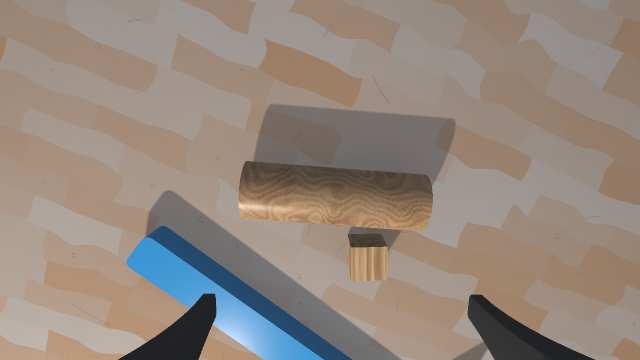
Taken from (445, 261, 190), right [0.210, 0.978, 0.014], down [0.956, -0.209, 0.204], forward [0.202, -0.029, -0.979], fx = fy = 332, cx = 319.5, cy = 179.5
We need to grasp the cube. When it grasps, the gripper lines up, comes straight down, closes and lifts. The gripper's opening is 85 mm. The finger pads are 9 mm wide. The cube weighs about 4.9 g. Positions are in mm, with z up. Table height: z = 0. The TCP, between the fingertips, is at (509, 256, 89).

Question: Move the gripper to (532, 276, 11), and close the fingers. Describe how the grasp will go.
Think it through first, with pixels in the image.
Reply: Open fingertips: (298, 255) and (445, 256)
Their height above the table: 11 mm
Way in: clear.
The fingers overlap it by 9 mm from their tips.
Width at the pads: 19 mm
Once gripped, the pads press on it head-on.
Weight: about 4.9 g
Center of mass: (366, 256), 1 mm horizontally from the middle of where it's gripped
The pads can hold that.
Answer: It's held firmly, and lifts cleanly.
